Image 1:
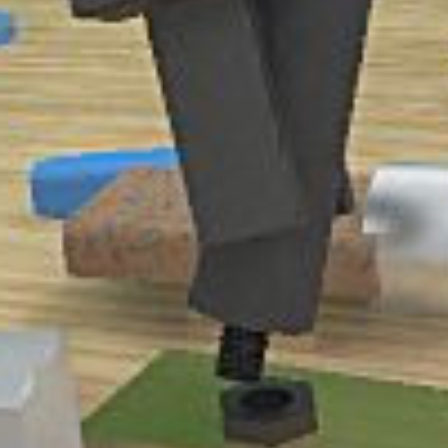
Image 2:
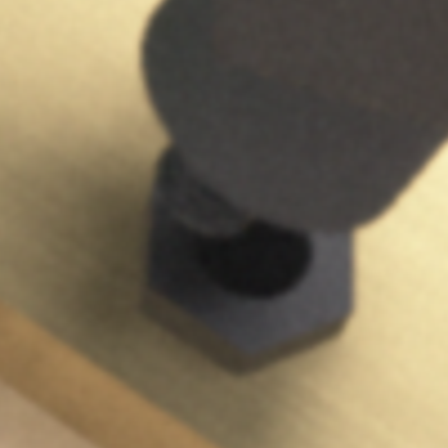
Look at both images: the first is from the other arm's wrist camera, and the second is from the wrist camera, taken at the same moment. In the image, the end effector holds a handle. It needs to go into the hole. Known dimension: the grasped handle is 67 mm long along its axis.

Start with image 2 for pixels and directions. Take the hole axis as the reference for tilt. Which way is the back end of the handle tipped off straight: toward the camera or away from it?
The back end is tipped away from the camera.
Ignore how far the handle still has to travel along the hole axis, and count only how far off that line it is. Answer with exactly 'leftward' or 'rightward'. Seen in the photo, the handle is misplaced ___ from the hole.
leftward
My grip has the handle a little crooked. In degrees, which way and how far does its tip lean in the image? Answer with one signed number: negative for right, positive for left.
14°
